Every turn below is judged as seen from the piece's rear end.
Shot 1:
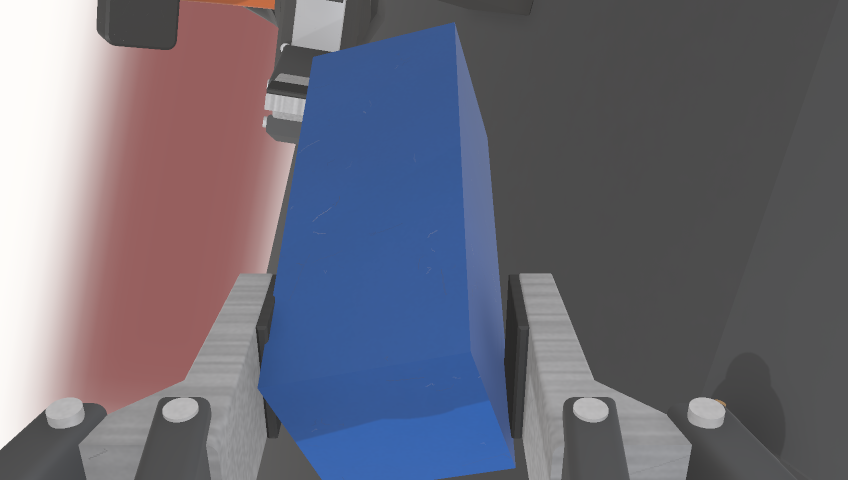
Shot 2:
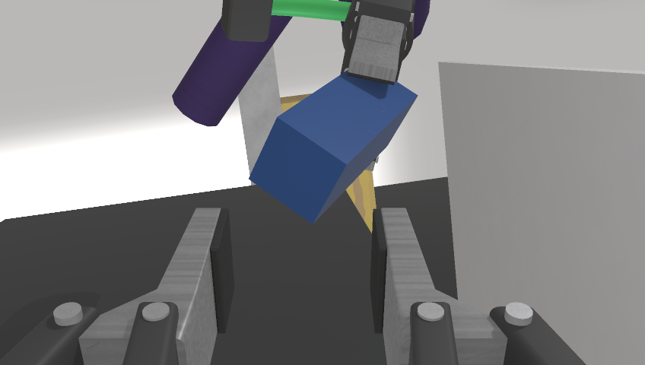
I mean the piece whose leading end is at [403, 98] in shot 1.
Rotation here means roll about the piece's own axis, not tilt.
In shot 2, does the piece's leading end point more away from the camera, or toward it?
toward
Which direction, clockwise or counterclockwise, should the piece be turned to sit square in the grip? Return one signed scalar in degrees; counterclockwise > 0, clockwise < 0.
-15.6
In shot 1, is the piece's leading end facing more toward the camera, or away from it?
away
